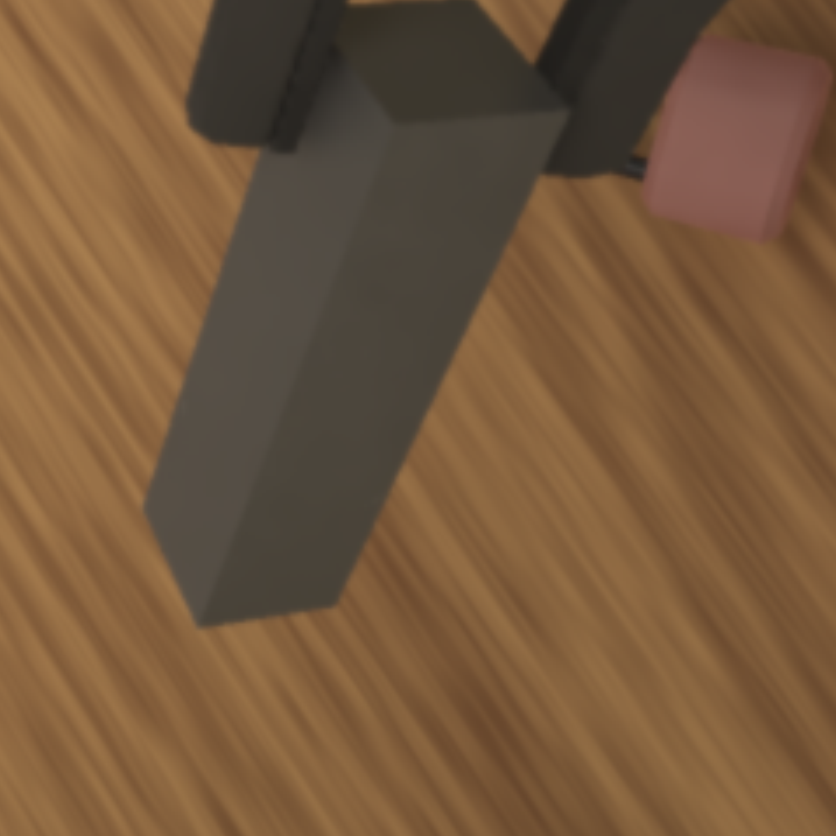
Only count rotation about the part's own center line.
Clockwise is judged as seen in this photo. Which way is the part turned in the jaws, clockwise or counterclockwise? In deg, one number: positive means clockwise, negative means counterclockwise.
-18
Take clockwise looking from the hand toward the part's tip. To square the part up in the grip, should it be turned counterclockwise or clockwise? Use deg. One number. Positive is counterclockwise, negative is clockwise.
-18
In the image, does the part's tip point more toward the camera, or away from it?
Away
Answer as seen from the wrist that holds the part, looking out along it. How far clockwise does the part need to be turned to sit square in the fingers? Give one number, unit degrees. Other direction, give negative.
18
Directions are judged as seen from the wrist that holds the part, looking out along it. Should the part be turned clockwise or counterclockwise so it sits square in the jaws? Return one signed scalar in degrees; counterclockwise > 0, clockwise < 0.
-18
